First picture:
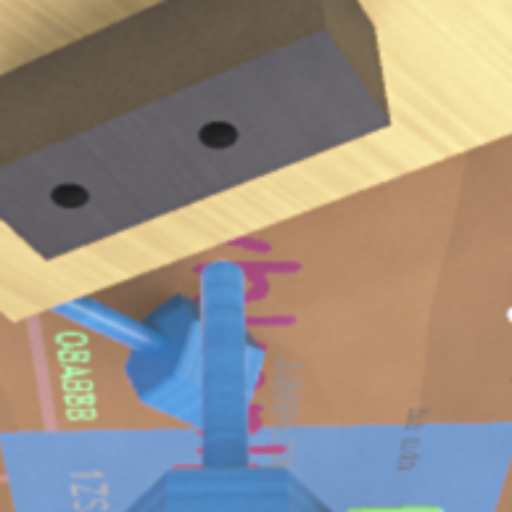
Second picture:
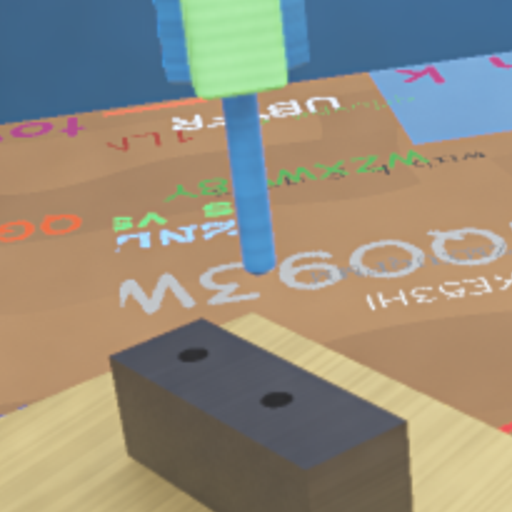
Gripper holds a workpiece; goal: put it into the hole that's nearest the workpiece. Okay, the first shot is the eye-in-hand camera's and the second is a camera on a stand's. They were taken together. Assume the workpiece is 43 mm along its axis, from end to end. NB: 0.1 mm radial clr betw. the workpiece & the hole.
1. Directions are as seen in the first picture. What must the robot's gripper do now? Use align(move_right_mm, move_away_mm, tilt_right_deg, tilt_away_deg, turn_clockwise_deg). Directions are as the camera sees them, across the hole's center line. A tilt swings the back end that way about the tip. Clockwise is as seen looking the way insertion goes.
align(-0.1, -0.1, 0, 0, 0)

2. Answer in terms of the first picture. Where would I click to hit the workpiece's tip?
(222, 268)

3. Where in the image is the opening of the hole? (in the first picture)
(218, 135)

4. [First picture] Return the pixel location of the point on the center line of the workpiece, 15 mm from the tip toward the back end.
(224, 396)

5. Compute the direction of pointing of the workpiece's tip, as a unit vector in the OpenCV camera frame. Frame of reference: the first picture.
[-0.03, -0.67, 0.74]

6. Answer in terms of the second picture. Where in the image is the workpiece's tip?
(260, 271)

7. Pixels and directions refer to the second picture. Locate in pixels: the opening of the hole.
(276, 399)

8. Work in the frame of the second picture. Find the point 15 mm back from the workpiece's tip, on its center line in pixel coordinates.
(246, 158)

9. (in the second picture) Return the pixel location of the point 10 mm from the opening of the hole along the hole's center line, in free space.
(268, 333)

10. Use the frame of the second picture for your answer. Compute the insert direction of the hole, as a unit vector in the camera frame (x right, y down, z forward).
[0.10, 0.83, 0.56]

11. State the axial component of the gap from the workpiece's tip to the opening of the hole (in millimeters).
19

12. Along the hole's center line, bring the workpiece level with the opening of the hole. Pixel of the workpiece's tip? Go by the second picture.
(276, 400)

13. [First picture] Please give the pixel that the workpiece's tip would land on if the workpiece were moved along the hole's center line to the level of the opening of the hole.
(219, 135)
